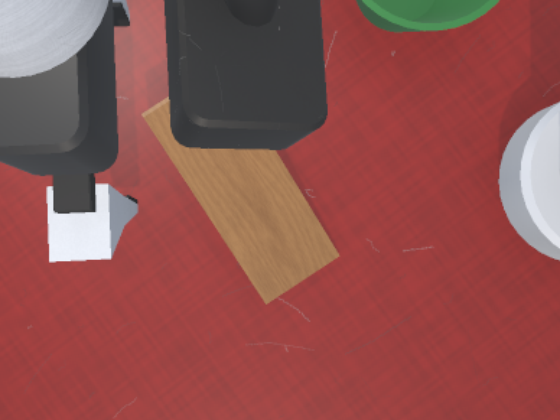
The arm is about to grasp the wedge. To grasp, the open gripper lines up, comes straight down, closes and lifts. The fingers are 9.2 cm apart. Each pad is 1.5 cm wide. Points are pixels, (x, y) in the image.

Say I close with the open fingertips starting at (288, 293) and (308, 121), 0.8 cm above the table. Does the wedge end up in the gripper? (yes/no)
no
